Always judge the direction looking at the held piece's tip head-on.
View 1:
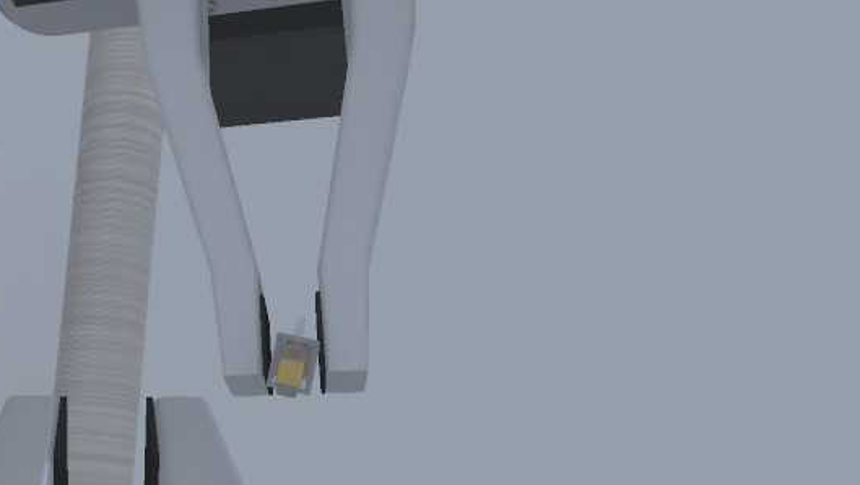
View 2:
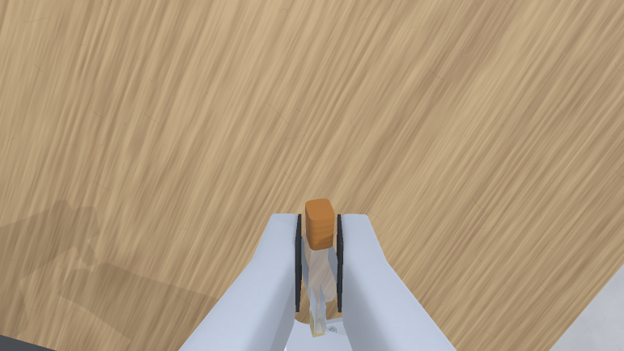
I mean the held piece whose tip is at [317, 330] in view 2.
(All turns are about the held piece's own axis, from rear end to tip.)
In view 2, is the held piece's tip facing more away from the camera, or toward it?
Away

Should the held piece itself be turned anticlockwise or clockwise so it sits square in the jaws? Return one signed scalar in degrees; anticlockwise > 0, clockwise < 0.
15
